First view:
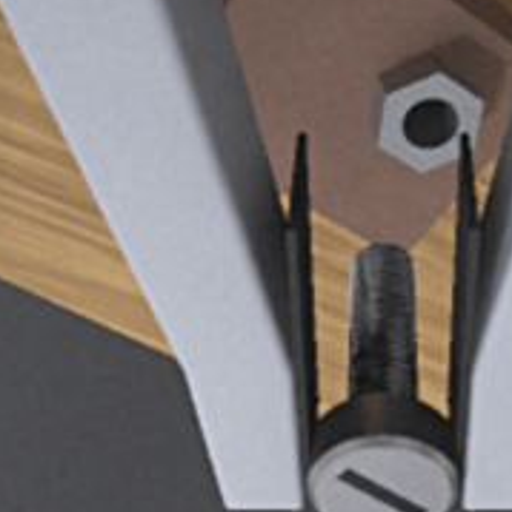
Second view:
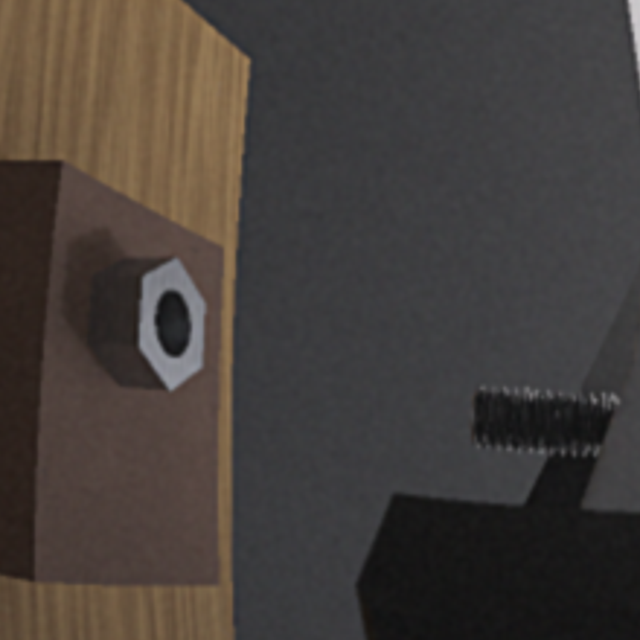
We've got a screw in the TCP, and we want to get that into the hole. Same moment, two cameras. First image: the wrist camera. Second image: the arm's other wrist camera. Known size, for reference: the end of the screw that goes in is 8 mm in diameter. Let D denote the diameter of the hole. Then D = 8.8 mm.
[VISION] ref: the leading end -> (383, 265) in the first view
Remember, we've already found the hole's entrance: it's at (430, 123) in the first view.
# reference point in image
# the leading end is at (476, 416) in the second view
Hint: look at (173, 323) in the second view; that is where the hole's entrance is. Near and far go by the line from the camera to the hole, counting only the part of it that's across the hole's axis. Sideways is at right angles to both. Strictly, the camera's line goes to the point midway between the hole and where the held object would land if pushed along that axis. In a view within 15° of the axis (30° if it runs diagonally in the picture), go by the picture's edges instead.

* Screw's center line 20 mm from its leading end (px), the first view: (383, 373)
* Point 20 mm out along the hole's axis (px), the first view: (460, 189)
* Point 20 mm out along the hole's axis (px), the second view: (317, 325)
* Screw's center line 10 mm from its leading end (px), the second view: (561, 423)
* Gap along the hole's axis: 3.6 cm
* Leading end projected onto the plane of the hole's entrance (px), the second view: (205, 413)
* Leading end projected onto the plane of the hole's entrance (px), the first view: (341, 132)

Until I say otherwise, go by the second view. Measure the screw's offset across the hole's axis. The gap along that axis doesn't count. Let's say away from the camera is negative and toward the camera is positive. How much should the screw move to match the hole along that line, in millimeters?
+7 mm

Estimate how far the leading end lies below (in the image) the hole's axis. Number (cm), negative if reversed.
1.1

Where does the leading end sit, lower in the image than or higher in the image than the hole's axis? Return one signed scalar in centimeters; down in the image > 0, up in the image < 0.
1.1

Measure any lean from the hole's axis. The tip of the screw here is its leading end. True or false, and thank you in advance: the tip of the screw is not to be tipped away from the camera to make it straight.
False
